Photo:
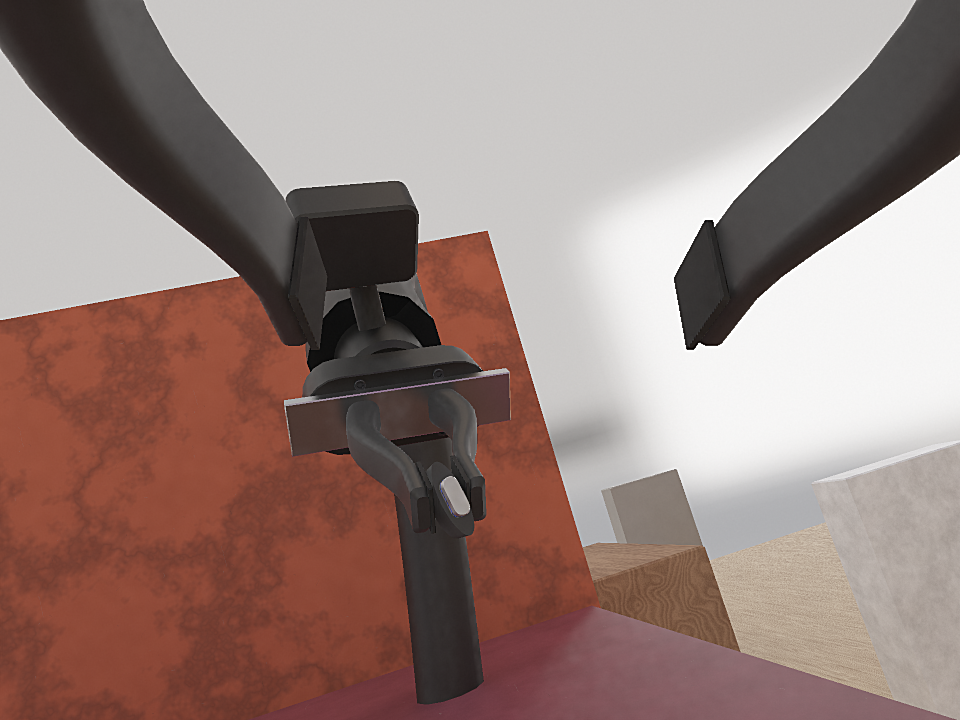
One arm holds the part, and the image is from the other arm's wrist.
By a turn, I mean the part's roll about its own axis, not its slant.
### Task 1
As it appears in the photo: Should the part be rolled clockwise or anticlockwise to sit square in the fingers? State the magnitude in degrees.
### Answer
Clockwise, 16°

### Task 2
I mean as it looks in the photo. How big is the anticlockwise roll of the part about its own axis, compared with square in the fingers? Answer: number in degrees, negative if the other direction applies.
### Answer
16

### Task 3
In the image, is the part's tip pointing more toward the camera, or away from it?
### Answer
Toward

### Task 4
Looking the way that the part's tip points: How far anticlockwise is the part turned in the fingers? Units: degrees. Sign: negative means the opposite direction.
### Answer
-16
